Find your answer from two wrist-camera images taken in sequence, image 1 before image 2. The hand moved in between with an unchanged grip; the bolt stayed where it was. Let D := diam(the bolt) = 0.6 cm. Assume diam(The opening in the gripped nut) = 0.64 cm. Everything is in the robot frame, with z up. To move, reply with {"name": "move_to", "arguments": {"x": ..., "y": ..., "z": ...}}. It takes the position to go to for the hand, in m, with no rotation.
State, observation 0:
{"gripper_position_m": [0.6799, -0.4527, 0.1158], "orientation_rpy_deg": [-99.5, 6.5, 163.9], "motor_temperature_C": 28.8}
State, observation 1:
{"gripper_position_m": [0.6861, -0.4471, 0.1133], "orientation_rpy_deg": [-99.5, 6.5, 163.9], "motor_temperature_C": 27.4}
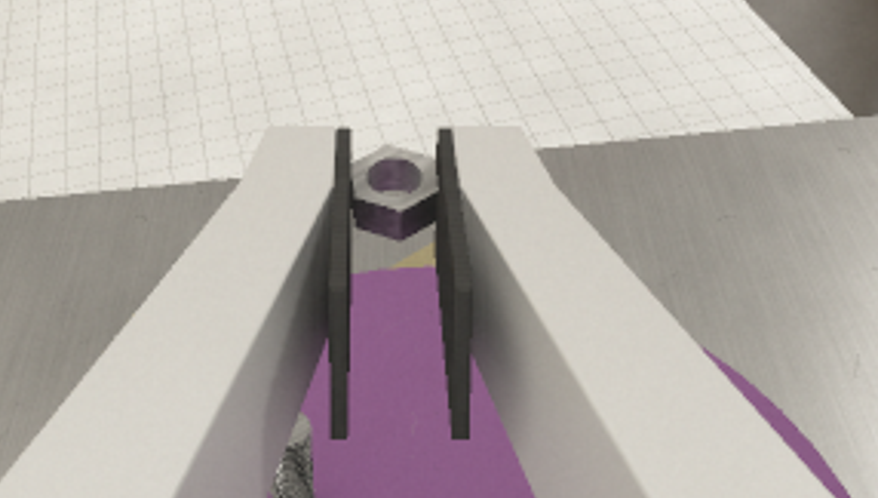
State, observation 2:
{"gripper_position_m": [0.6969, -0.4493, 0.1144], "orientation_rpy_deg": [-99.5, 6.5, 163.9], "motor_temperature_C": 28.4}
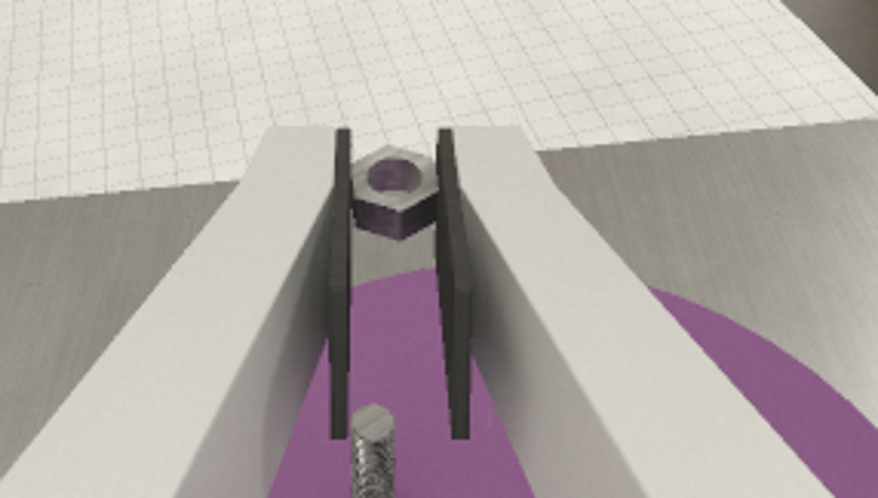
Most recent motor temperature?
28.4 C
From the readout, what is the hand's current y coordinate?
-0.4493
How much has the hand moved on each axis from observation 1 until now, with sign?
[0.0108, -0.0022, 0.0011]
